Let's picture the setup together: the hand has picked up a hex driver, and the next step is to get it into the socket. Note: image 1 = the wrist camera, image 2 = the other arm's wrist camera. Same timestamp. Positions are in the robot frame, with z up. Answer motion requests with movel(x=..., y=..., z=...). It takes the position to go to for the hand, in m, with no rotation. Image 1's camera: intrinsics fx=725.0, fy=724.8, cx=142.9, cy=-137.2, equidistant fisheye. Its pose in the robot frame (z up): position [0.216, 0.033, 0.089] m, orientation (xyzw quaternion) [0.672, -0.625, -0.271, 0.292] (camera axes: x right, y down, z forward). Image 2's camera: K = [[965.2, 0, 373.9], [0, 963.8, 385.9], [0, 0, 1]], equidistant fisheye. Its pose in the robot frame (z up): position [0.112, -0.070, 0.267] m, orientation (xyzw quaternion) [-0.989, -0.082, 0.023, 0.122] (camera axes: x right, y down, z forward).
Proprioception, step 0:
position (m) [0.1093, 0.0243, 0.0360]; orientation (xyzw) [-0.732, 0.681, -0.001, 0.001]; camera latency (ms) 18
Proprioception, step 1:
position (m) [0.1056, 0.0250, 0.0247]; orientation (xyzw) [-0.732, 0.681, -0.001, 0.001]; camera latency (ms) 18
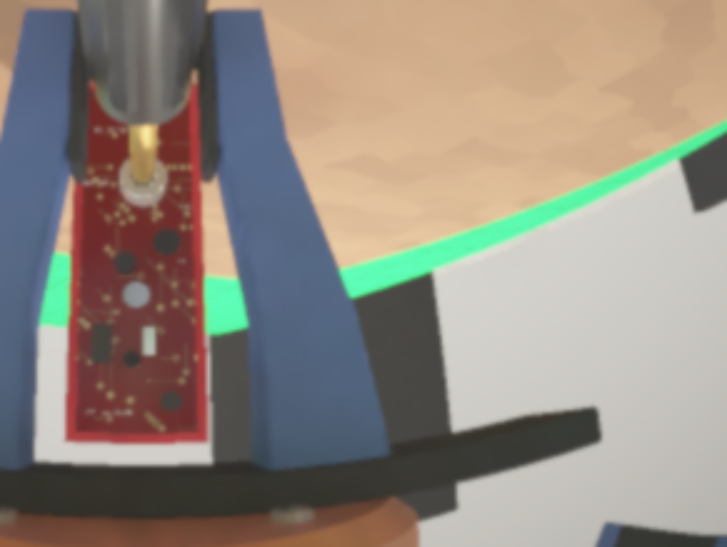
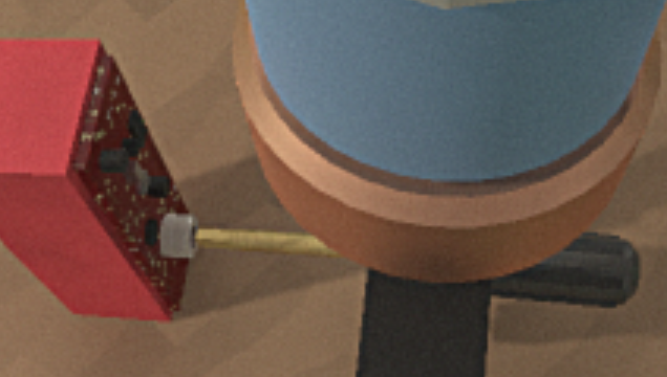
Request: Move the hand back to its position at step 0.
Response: movel(x=0.1093, y=0.0243, z=0.0360)
